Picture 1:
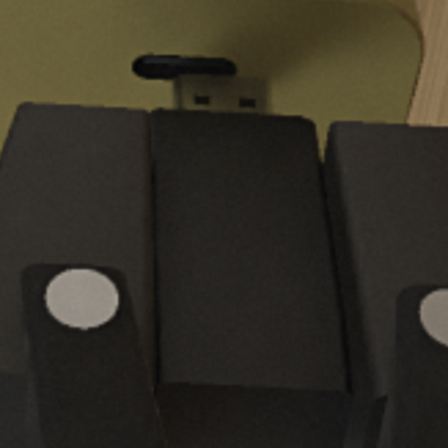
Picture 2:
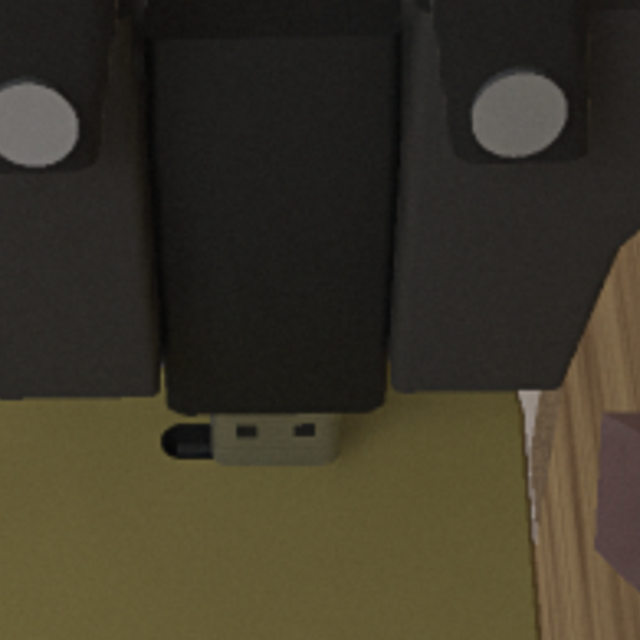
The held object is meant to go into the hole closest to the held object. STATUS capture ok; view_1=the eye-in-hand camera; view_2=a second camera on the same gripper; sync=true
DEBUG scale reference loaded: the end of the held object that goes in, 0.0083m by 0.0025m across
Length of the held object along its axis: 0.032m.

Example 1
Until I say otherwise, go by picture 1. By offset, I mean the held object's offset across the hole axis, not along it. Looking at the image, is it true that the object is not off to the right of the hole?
No
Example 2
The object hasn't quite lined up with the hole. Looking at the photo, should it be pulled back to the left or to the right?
It should be pulled back to the left.
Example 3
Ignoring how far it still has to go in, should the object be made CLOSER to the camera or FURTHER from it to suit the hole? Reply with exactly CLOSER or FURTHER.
CLOSER
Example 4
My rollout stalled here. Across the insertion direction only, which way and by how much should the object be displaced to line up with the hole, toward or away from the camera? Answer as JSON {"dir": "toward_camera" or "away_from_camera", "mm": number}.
{"dir": "toward_camera", "mm": 1.8}
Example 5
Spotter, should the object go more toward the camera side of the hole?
Yes
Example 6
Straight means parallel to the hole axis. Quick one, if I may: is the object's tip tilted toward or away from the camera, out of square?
Away
